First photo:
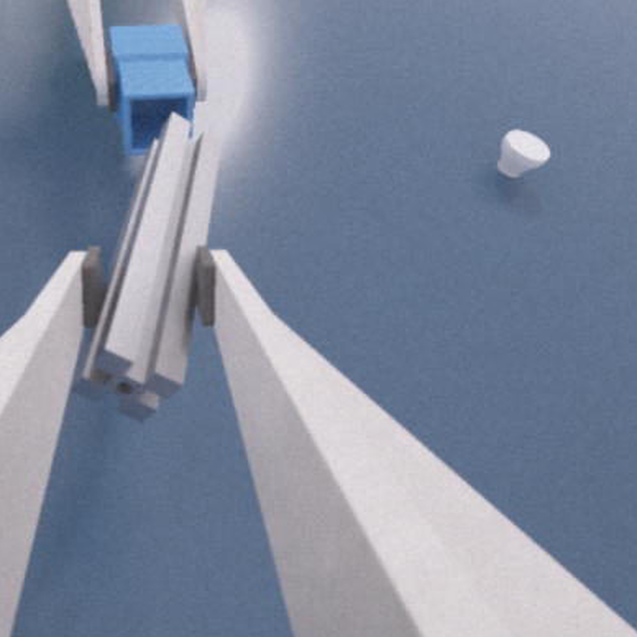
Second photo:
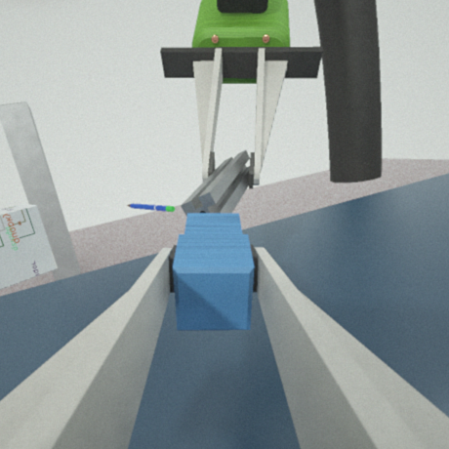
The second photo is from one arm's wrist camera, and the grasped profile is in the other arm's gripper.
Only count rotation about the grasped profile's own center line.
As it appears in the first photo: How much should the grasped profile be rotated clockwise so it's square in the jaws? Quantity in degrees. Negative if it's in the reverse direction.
-29

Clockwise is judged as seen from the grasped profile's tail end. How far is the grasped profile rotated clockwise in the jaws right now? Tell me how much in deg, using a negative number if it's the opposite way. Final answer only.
+29
